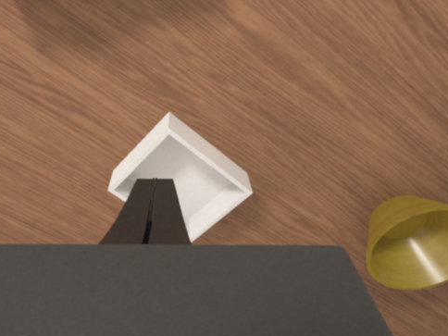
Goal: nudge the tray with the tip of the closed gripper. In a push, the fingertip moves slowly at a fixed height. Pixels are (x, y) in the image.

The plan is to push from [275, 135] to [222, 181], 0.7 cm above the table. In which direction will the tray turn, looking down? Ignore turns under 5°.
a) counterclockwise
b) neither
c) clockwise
c
